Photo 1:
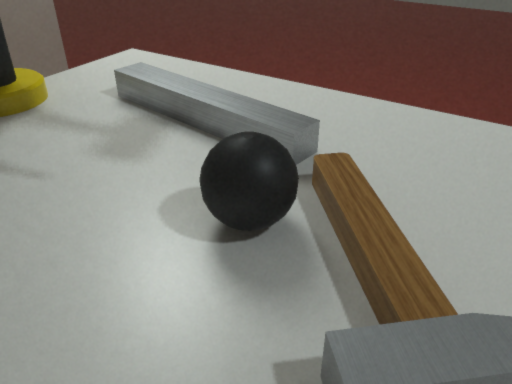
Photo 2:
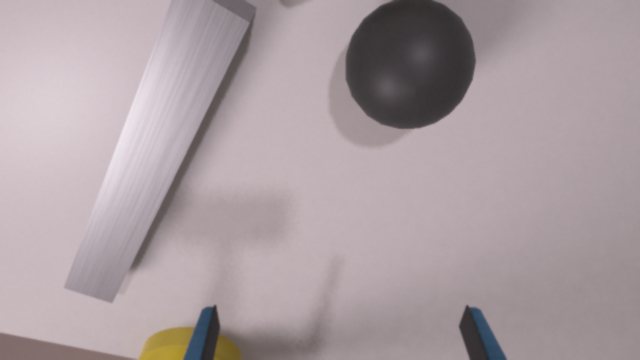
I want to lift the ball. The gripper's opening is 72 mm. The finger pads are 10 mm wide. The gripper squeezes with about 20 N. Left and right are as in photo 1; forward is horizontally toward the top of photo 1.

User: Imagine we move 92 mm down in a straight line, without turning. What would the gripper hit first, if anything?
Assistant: Nothing
